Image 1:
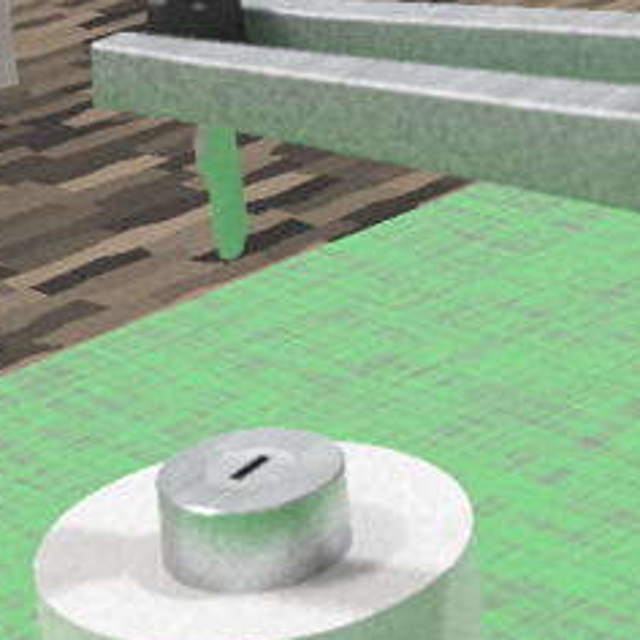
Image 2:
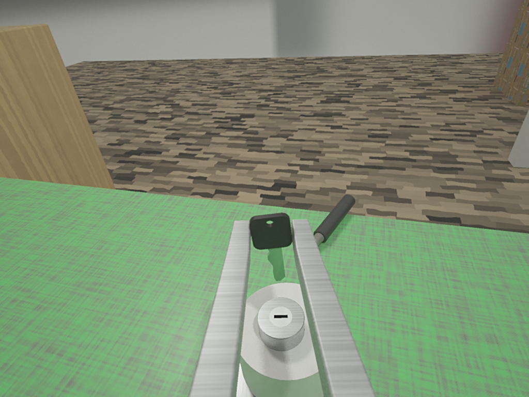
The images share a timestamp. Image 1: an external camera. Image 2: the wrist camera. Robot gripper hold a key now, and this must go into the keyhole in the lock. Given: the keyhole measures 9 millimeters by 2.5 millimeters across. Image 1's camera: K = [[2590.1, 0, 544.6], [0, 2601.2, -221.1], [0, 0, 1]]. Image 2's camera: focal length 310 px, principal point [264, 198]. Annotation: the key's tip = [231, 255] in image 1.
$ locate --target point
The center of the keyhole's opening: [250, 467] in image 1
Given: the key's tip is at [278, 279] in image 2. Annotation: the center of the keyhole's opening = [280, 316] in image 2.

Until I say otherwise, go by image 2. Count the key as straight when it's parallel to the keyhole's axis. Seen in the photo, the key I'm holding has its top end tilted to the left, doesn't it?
Yes
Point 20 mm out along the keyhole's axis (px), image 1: [239, 347]
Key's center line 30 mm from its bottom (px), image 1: [203, 72]
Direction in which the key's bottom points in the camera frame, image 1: [0.11, 0.97, 0.22]
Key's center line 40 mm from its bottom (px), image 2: [270, 224]
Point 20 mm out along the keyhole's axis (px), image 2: [279, 296]
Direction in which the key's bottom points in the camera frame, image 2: [0.13, 0.82, 0.55]
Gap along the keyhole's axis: 35.1 mm
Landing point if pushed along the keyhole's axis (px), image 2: [280, 316]
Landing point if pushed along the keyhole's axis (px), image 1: [251, 467]
